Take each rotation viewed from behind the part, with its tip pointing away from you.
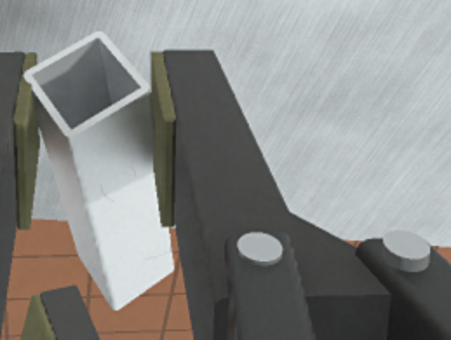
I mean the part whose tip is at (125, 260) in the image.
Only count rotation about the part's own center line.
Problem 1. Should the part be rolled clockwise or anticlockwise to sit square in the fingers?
Clockwise
